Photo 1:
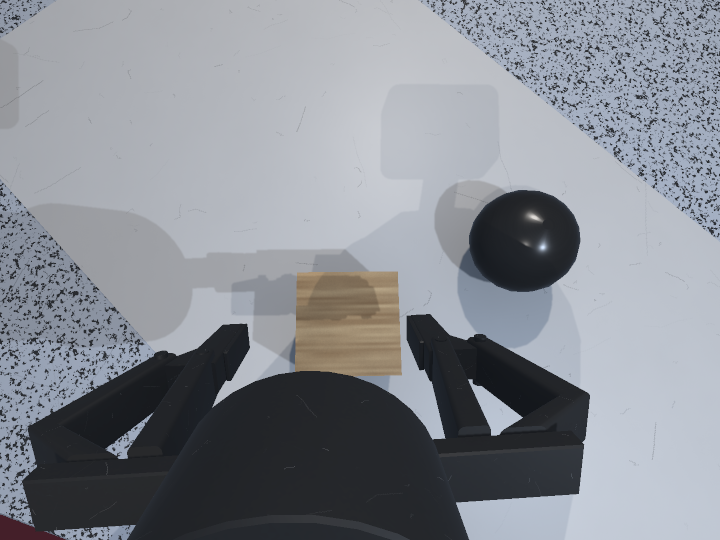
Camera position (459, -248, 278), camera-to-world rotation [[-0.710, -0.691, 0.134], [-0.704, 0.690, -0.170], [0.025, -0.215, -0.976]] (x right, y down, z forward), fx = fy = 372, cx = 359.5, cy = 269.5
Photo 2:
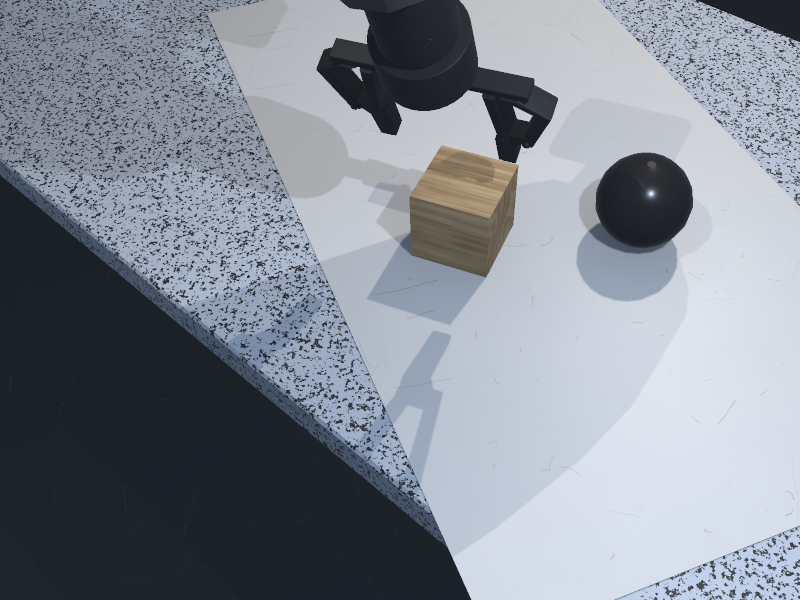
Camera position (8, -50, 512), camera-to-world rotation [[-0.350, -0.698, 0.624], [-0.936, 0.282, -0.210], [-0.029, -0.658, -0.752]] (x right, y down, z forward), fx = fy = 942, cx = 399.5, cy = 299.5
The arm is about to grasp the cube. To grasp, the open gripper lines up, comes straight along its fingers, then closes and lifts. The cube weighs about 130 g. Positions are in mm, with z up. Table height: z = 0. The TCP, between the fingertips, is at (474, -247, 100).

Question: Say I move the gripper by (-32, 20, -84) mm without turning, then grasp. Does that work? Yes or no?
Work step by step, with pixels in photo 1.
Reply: Open fingertips: (291, 396) and (402, 390)
Their height above the table: 16 mm
Way in: clear.
Between the pads: nothing. They close 8 mm to the side of it.
Answer: No

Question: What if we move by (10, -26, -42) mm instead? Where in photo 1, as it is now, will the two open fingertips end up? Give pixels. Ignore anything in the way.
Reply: (289, 296) and (413, 290)

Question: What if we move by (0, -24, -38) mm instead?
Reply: (297, 308) and (425, 302)

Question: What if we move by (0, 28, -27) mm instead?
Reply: (223, 375) and (363, 367)

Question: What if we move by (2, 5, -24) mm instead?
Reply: (252, 341) and (391, 334)

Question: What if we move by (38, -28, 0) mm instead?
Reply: (240, 239) and (390, 233)

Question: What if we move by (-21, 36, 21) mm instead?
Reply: (200, 440) and (390, 428)

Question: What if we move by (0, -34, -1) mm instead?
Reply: (301, 285) and (452, 278)
